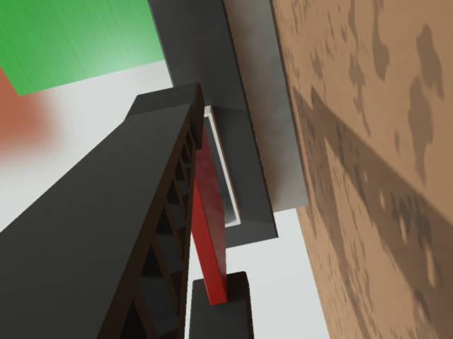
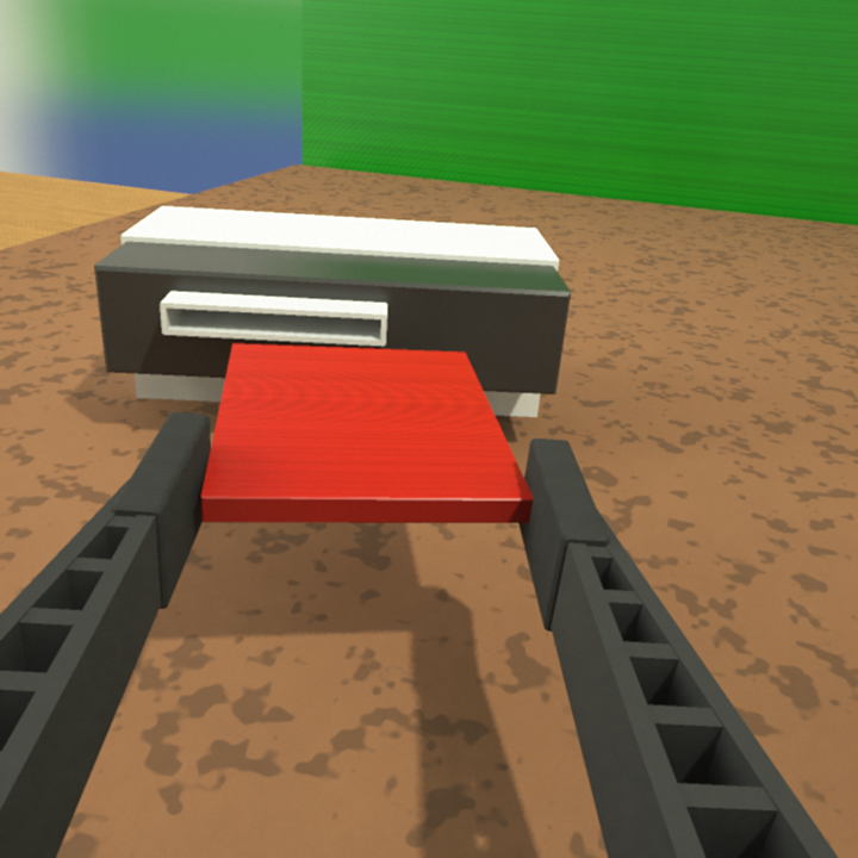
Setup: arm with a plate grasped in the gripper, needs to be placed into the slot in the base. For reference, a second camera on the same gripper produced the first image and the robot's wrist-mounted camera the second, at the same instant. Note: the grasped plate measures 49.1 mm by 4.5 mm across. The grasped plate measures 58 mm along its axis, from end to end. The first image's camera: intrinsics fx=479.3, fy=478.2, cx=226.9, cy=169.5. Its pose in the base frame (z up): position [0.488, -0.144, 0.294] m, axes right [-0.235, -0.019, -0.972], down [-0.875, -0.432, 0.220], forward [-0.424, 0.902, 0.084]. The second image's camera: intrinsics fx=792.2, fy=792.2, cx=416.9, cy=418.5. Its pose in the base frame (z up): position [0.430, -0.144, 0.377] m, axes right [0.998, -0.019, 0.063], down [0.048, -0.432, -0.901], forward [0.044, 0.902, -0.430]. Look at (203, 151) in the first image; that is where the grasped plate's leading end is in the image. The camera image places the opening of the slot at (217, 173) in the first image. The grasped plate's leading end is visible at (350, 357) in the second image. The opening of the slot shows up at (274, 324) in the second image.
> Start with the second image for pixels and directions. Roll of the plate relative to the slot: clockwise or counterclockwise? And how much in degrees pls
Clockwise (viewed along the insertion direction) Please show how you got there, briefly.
Across its leading end, its midline runs from (232, 353) to (463, 361)
Matched to the slot, that would run from (233, 356) to (463, 358)
So it's rolled about 2° clockwise
So: 2 degrees clockwise
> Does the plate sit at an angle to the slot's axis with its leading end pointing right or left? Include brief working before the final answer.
Leading end at (350, 357)
50 mm back along its center line: (367, 481)
If it were straight, that would be at (332, 473)
The difference has a component of 36.0 px right
At about 6.36 px/mm, that's 36.0 / 6.36 = 5.7 mm
Its back end leans asin(5.7 / 50) = 7° that way, so its leading end points left
So: Left
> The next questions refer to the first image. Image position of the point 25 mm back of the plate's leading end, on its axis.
(201, 174)
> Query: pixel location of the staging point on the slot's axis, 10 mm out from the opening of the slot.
(217, 184)
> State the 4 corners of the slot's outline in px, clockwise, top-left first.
(195, 119), (208, 116), (237, 222), (225, 224)
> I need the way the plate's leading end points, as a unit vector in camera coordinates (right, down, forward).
[-0.02, -0.33, 0.94]
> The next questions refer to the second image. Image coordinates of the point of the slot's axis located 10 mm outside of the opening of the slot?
(268, 339)
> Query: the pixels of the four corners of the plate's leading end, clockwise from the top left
(232, 343), (464, 351), (462, 370), (233, 363)
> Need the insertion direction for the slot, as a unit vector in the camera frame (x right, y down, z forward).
[-0.02, -0.43, 0.90]
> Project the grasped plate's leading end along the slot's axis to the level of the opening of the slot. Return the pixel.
(355, 327)
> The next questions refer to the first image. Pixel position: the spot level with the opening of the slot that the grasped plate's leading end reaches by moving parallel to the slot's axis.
(205, 131)
